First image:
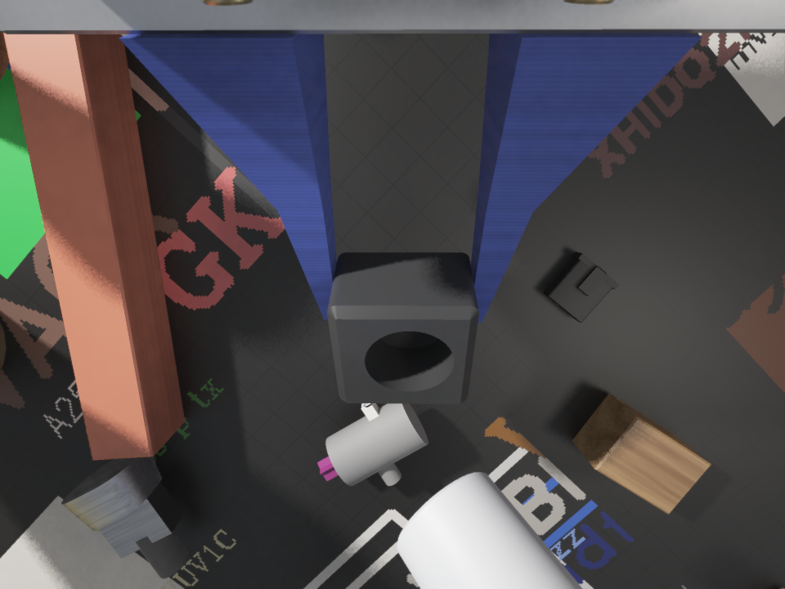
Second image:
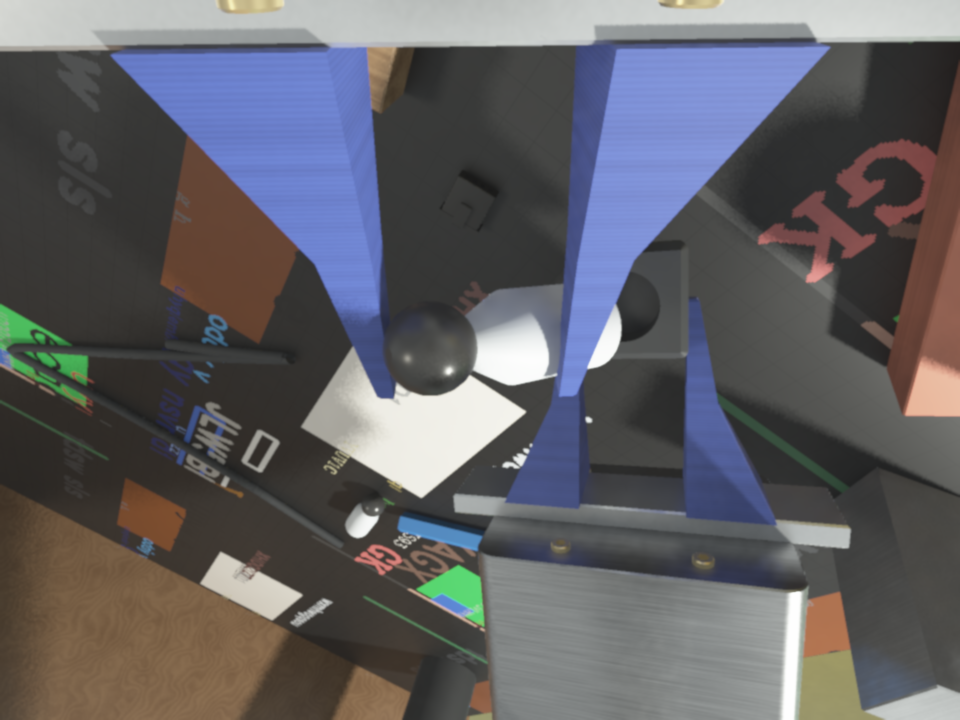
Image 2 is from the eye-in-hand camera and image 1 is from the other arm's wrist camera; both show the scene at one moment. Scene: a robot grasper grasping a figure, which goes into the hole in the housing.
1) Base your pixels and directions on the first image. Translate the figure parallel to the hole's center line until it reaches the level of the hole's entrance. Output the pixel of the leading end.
[433, 365]
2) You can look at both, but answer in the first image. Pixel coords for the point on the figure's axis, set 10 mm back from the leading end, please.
[489, 575]
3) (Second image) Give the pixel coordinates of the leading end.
[588, 324]
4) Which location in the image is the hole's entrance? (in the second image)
[622, 307]
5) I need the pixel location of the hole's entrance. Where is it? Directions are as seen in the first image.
[409, 363]
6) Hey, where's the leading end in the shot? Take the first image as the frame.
[442, 510]
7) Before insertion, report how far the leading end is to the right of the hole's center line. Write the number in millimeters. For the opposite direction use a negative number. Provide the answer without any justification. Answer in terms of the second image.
-4.7
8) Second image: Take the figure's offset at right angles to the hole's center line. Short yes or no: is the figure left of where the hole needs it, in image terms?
Yes
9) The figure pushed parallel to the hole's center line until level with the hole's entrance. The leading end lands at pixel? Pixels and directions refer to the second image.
[602, 305]
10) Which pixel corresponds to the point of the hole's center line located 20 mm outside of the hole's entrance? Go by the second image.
[616, 321]
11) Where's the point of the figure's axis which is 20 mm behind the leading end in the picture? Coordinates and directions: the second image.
[509, 336]
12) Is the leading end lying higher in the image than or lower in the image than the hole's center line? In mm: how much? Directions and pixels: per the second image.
0.3 mm higher
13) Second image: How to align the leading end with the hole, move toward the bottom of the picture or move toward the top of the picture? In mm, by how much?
0.3 mm down
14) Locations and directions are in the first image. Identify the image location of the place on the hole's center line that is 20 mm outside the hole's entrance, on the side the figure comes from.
[409, 459]
